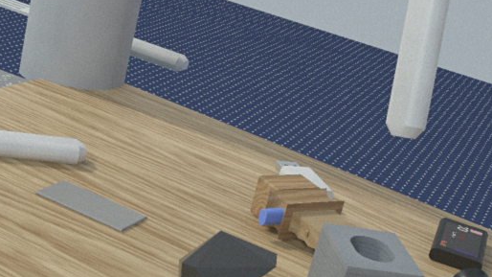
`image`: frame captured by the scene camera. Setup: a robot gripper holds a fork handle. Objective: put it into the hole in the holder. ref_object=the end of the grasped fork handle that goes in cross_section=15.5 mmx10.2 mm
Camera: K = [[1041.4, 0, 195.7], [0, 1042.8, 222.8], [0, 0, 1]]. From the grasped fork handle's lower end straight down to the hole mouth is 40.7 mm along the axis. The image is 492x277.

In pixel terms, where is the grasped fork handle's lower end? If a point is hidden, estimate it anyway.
(403, 137)
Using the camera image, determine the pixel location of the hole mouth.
(372, 248)
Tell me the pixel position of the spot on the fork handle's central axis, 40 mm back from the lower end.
(424, 26)
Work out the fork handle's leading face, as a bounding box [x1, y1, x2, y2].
[391, 135, 414, 139]
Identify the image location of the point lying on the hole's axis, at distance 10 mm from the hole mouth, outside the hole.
(380, 224)
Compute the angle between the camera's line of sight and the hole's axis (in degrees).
67°
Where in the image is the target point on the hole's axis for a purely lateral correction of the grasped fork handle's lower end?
(405, 146)
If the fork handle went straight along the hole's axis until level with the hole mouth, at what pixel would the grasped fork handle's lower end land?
(371, 236)
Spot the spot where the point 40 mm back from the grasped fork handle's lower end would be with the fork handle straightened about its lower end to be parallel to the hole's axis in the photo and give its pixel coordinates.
(437, 30)
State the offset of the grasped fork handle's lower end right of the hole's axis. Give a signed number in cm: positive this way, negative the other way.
-0.18
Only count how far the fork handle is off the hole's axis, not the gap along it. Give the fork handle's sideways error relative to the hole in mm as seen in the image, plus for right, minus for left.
-1.8 mm
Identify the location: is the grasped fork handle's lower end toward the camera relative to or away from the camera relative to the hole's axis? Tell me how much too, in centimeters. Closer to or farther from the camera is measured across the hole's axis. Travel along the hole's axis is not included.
Away, 1.06 cm
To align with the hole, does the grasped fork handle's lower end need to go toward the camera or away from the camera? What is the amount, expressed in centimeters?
Toward, 1.06 cm
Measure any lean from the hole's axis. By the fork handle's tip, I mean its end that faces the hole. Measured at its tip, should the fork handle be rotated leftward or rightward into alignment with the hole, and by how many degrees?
Leftward, 7°
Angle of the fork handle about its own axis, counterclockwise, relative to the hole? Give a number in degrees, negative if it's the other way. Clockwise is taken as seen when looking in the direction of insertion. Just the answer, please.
+24
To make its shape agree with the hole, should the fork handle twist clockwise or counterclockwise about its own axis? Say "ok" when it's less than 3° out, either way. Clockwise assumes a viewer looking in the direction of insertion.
Clockwise
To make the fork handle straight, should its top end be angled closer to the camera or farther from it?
It should be angled closer to the camera.
